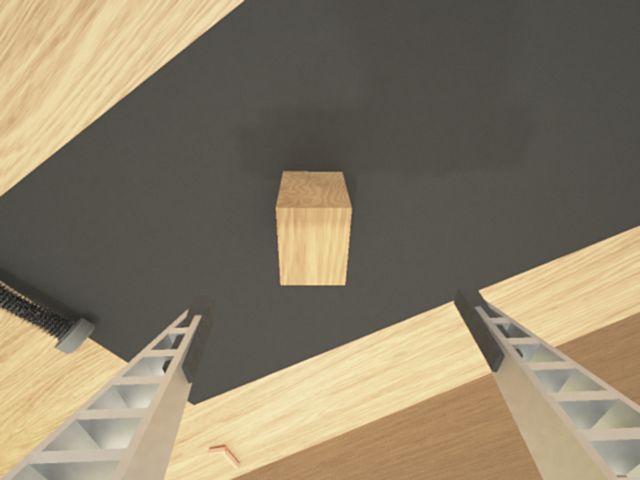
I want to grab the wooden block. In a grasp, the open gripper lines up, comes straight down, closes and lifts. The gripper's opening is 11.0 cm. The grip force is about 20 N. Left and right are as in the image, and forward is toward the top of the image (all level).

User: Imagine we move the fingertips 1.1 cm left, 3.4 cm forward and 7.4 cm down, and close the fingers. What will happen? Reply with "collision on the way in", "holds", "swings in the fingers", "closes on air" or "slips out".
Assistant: closes on air

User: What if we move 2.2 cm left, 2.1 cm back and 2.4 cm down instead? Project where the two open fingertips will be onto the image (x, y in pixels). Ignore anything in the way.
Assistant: [194, 300] and [390, 295]

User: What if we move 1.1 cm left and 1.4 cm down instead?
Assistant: [201, 282] and [421, 276]

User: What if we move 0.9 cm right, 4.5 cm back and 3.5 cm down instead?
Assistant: [258, 315] and [430, 309]

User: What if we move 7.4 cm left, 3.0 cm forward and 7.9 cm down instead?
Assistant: [118, 179] and [297, 175]
